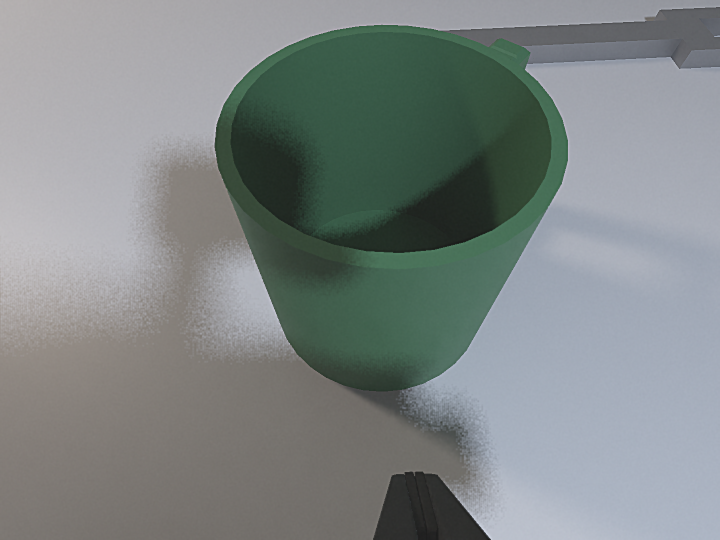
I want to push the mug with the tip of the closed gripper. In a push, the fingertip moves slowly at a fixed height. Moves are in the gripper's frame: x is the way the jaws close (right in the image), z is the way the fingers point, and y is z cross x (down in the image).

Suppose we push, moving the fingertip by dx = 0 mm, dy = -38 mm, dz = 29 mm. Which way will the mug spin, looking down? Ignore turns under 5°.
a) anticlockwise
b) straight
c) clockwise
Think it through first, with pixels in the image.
The push goes from (413, 486) to (402, 296).
In the image, it goes mostly up.
The center of mass is at (393, 227). Projected to the push's height, it's at (394, 216).
The push's line passes through the center of mass.
Pushing up, through the center of mass, slides it with almost no turn.
Answer: b

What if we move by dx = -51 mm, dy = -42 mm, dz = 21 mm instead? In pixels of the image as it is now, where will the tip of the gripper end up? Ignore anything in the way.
(210, 291)

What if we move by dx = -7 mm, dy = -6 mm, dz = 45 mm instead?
(374, 386)

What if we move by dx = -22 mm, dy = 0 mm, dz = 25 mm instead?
(326, 434)

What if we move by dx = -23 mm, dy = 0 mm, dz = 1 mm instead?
(311, 484)

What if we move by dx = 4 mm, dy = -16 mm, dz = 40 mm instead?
(409, 360)
